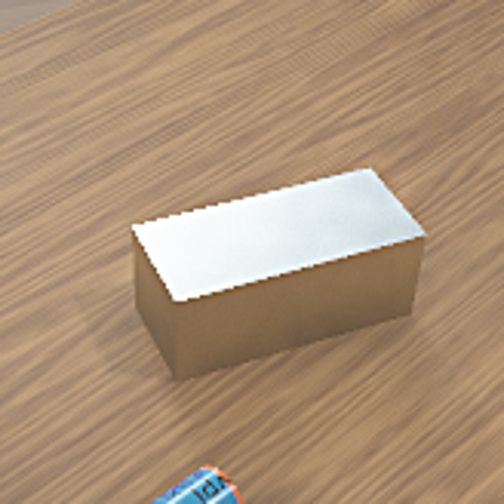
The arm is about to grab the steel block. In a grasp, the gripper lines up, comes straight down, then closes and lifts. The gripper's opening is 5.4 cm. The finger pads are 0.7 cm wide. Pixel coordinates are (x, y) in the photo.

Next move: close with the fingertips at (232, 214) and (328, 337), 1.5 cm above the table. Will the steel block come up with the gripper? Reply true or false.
true
